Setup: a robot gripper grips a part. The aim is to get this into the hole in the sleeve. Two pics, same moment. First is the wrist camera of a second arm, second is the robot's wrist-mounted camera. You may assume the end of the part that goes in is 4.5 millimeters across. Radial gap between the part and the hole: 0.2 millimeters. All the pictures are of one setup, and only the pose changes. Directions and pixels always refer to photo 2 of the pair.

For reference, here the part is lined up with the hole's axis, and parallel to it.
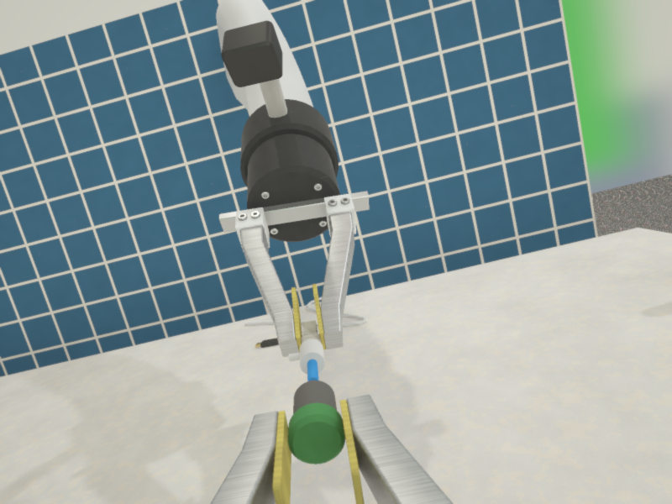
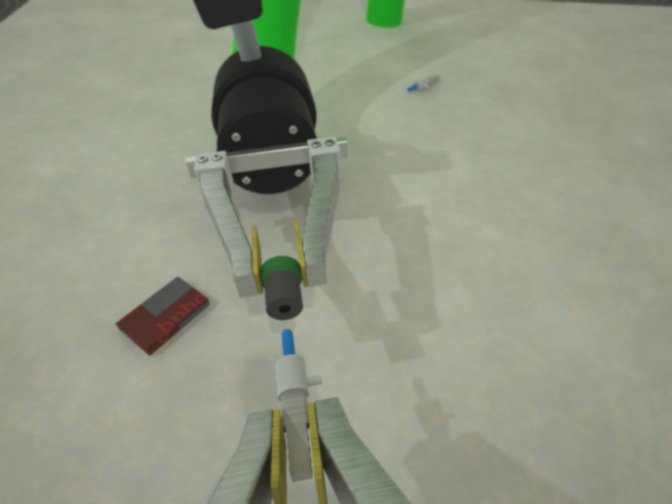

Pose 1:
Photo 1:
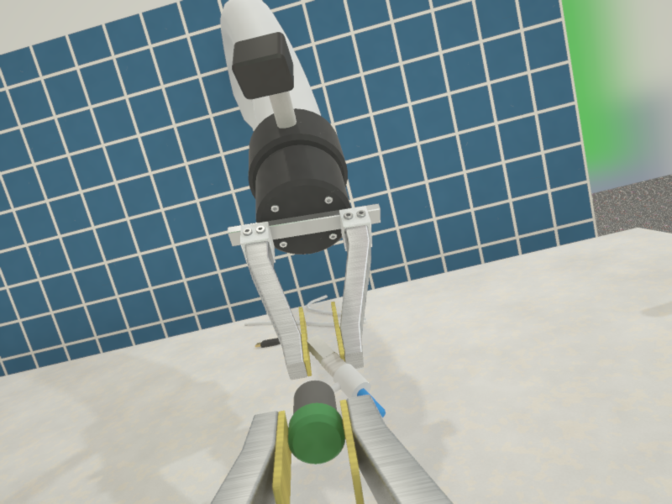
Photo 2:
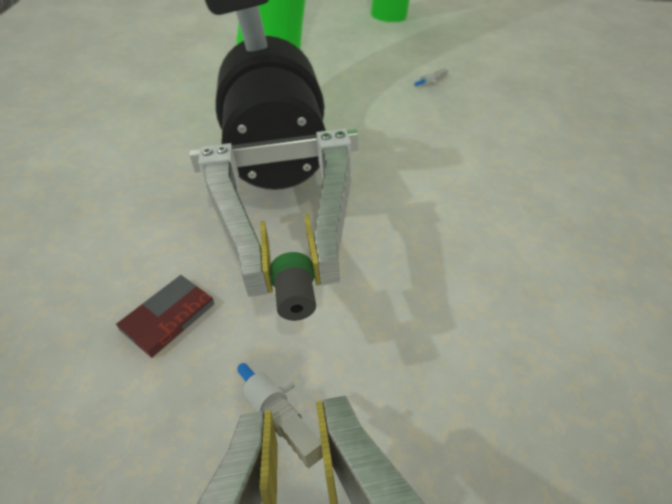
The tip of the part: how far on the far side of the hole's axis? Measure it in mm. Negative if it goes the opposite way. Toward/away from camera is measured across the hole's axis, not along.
21.6

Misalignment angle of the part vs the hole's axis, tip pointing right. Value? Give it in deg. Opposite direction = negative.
-25
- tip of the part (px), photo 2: [241, 366]
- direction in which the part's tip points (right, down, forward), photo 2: [-0.58, -0.28, 0.76]

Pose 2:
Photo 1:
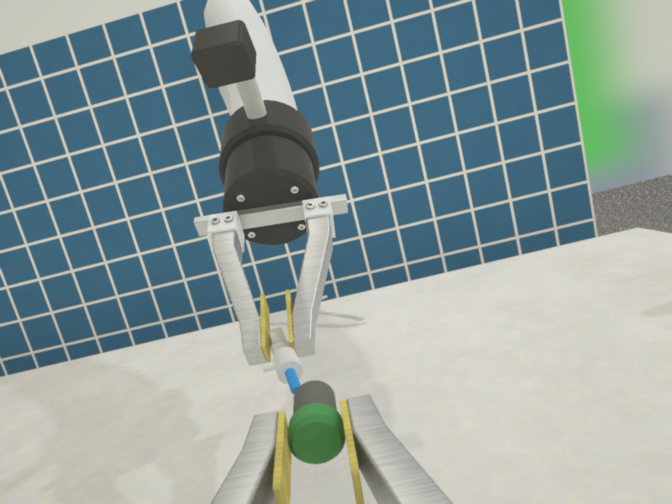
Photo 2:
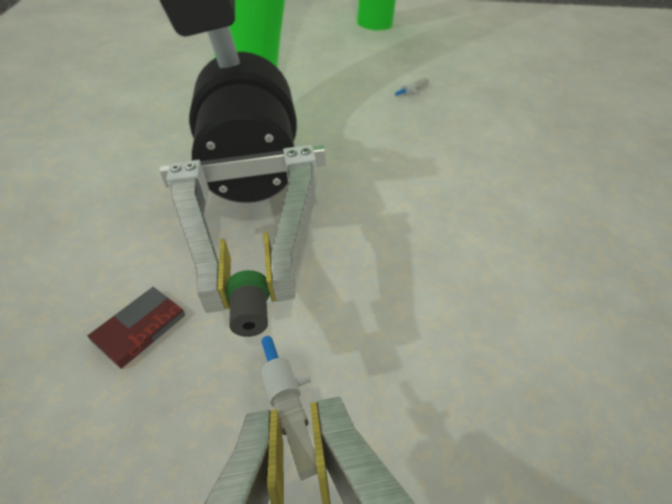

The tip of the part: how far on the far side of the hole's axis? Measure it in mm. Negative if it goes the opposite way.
-0.7

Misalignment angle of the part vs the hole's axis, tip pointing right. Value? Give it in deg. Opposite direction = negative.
-11
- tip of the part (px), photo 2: [266, 338]
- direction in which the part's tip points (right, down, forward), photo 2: [-0.36, -0.60, 0.72]

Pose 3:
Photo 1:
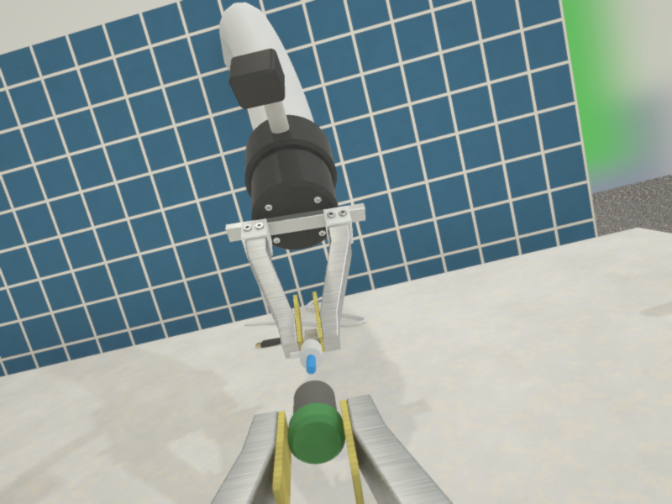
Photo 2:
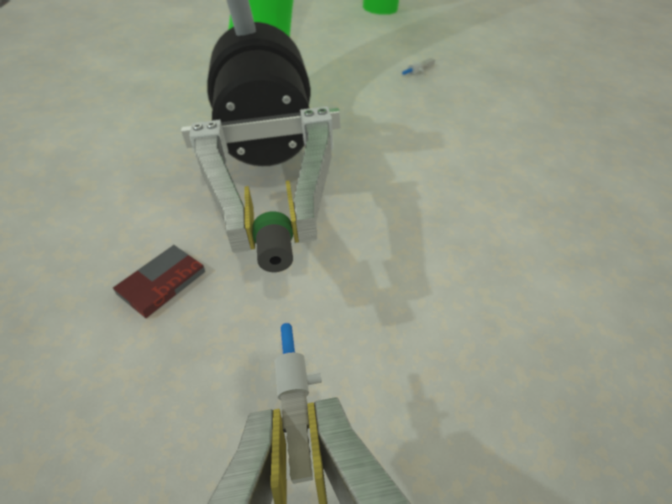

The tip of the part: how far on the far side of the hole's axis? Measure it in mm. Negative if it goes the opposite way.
5.5

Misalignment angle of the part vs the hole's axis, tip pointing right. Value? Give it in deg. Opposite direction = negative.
0
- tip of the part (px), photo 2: [286, 325]
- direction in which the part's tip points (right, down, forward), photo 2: [-0.17, -0.76, 0.62]

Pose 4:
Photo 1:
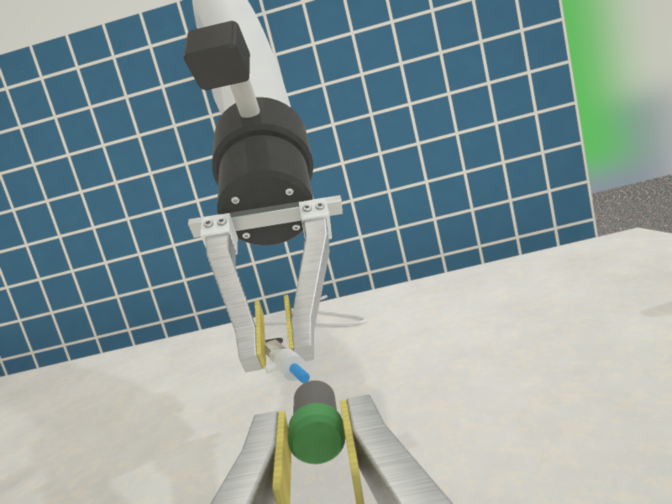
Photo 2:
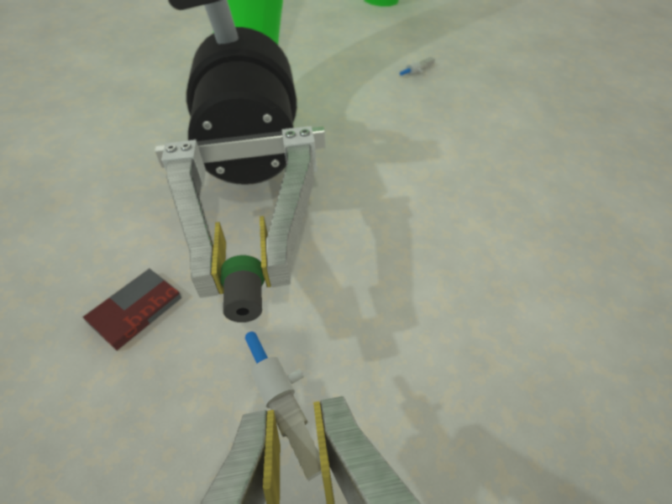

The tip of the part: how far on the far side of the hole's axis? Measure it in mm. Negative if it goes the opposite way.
-2.1

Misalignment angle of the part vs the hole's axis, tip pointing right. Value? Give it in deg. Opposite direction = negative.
-22
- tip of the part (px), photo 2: [249, 334]
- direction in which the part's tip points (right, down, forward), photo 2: [-0.49, -0.70, 0.52]

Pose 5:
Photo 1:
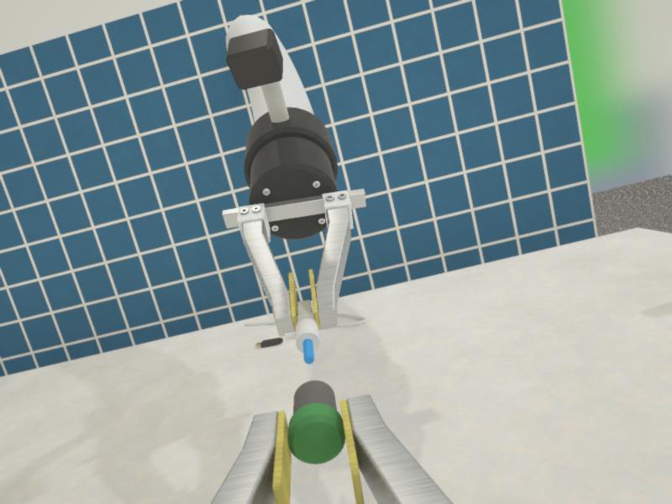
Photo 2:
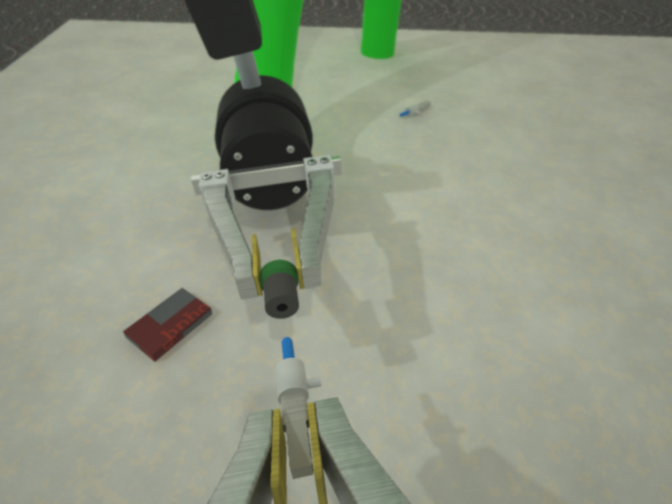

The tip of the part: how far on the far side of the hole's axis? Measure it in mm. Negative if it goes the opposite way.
-3.9

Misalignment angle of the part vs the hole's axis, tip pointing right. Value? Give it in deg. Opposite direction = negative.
0
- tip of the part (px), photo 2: [286, 340]
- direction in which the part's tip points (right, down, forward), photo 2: [-0.18, -0.55, 0.81]
